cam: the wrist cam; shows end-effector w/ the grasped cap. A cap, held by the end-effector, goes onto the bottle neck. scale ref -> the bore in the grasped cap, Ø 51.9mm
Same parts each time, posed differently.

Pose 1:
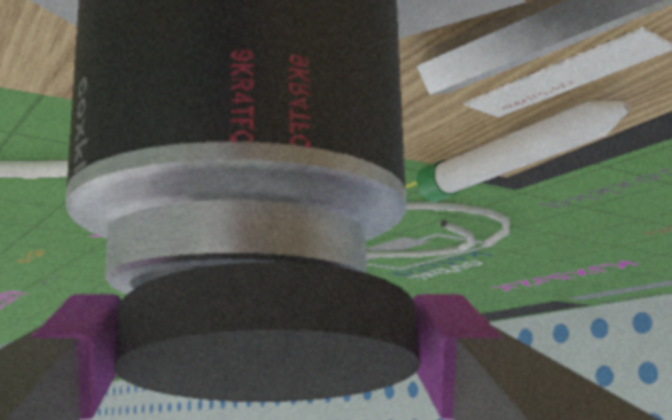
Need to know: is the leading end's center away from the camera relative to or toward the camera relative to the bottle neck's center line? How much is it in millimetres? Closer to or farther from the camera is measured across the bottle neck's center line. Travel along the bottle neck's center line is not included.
7.1 mm toward
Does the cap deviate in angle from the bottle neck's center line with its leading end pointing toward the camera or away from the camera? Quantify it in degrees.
9° away
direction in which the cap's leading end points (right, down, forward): [-0.01, -0.92, 0.39]
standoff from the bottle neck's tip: 6.5 mm

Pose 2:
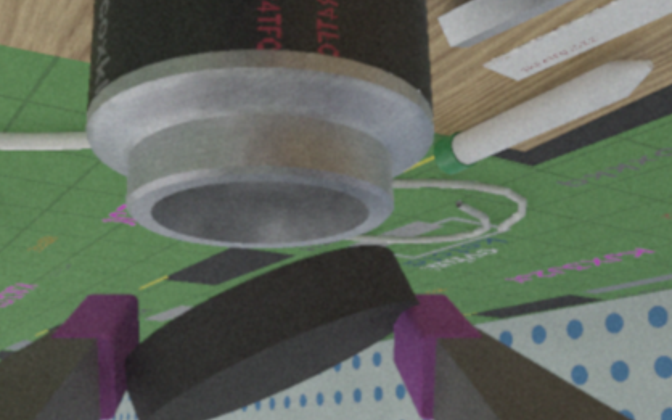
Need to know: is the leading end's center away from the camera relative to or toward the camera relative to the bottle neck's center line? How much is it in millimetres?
0.0 mm
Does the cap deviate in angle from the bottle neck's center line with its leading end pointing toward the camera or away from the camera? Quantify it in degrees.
4° away
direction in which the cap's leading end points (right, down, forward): [-0.40, -0.86, 0.30]
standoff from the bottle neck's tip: 19.4 mm

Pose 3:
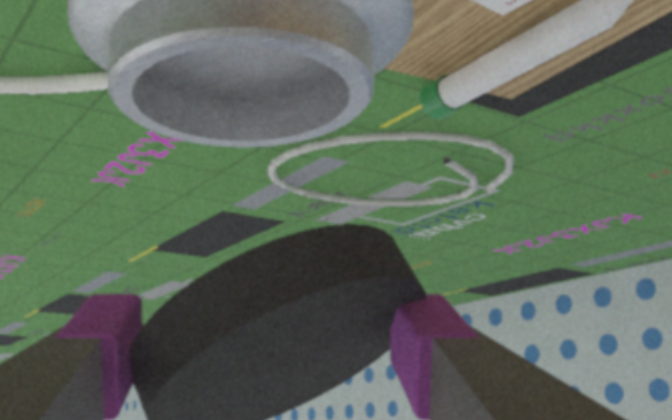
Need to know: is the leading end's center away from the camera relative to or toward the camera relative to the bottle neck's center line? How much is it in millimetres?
5.8 mm away
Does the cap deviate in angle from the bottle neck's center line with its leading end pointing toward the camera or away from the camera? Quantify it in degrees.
15° away
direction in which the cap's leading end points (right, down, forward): [-0.41, -0.79, 0.46]
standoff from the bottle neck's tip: 40.9 mm

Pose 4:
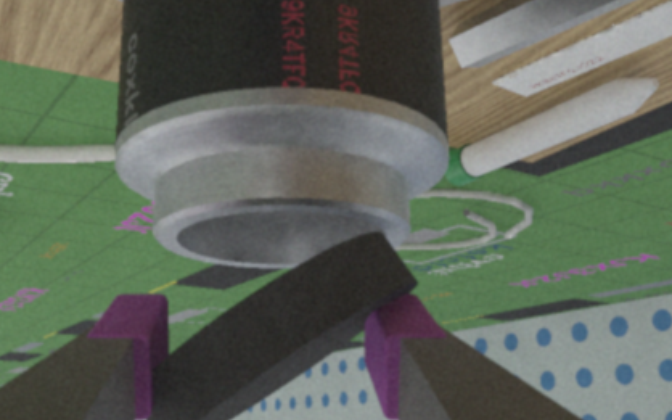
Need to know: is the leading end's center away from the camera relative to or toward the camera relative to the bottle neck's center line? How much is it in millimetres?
7.3 mm toward
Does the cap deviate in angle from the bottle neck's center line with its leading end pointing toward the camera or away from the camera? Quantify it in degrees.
1° away
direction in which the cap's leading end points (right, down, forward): [-0.55, -0.80, 0.23]
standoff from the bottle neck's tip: 16.7 mm

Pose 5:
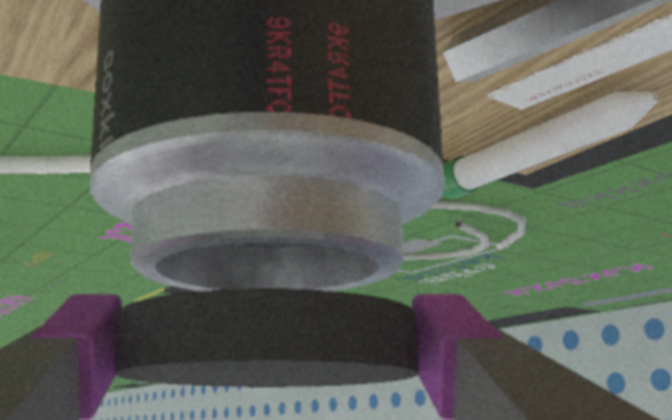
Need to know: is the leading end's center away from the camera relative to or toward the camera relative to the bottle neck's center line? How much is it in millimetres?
0.0 mm
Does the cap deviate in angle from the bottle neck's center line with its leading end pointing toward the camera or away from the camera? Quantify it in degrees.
0°
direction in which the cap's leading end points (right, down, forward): [0.00, -0.97, 0.26]
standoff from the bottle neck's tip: 8.8 mm

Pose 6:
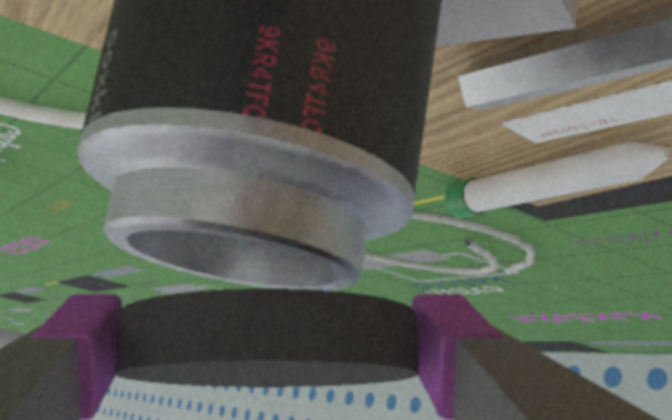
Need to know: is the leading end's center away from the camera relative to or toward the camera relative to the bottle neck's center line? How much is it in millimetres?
6.9 mm toward
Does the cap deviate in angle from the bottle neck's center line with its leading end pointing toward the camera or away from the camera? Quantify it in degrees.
2° away
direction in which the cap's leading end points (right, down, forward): [0.00, -0.97, 0.26]
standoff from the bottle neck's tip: 10.4 mm

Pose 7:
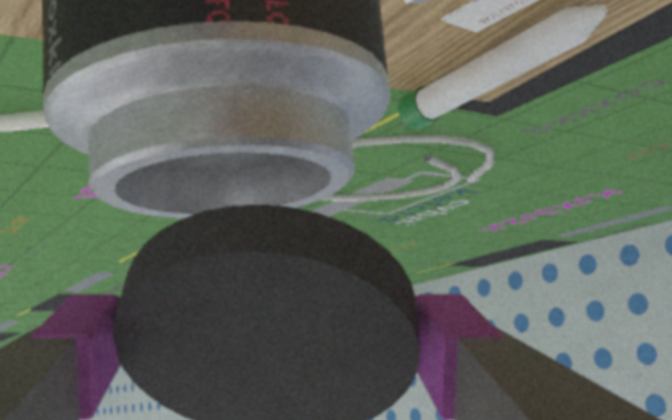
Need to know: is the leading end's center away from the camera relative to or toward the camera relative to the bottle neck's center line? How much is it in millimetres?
0.1 mm away
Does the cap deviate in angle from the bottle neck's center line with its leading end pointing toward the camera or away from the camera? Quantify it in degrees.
32° away
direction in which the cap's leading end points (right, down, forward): [0.08, -0.71, 0.70]
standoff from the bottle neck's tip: 24.5 mm

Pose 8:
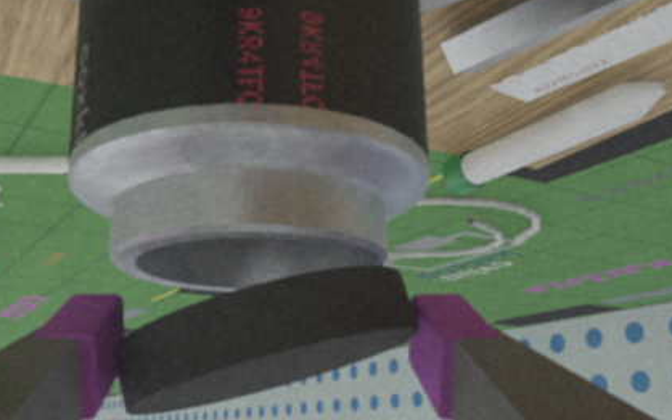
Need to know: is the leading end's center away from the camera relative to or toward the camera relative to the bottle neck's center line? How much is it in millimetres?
2.9 mm away
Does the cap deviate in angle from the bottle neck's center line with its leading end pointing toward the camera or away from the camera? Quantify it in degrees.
2° away
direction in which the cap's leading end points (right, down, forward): [-0.26, -0.93, 0.27]
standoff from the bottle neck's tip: 8.9 mm
